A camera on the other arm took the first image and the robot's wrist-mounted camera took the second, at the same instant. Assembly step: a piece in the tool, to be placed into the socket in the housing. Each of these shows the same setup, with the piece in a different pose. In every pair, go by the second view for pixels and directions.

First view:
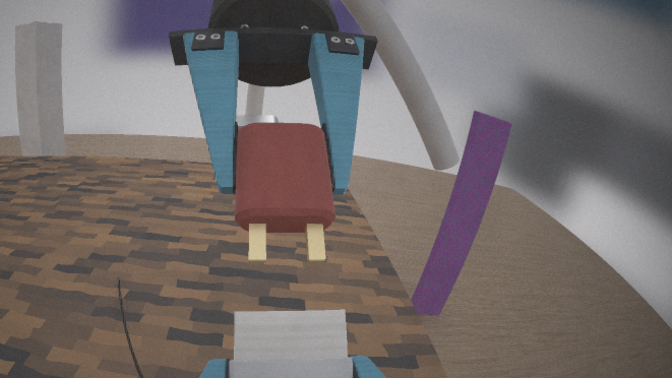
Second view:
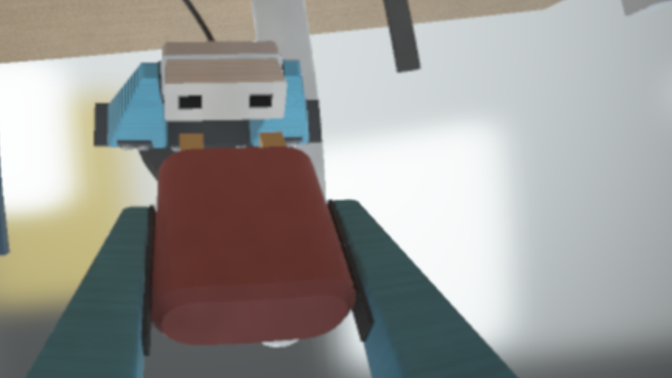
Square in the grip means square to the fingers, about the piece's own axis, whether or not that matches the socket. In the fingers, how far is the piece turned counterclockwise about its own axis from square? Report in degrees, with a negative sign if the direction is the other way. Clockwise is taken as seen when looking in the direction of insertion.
0
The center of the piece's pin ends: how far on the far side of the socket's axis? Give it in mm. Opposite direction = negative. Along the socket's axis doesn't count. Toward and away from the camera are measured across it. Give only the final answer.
0.0
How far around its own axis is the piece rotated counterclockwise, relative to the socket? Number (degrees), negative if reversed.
0
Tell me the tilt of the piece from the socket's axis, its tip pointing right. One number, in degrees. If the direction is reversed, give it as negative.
0
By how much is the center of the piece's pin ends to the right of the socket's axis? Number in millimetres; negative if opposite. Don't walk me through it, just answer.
0.0
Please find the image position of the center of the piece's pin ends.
(230, 137)
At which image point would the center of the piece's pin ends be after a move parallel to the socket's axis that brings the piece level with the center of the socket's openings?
(225, 101)

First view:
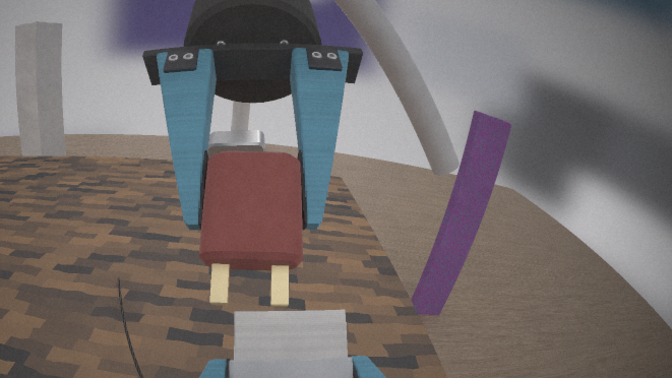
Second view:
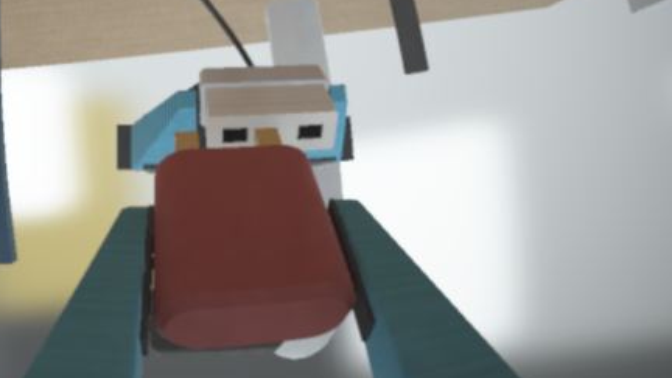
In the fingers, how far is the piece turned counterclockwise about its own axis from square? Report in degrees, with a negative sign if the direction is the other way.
0
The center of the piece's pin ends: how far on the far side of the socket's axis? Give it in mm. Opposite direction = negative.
-6.0
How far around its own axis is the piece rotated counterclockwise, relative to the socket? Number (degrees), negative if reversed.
-1
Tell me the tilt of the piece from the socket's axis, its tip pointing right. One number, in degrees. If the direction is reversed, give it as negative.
-1
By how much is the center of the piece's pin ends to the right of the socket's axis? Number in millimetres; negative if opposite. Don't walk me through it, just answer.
-13.1
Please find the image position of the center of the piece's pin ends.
(225, 134)
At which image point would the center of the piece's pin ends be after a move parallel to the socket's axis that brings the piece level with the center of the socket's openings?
(224, 126)
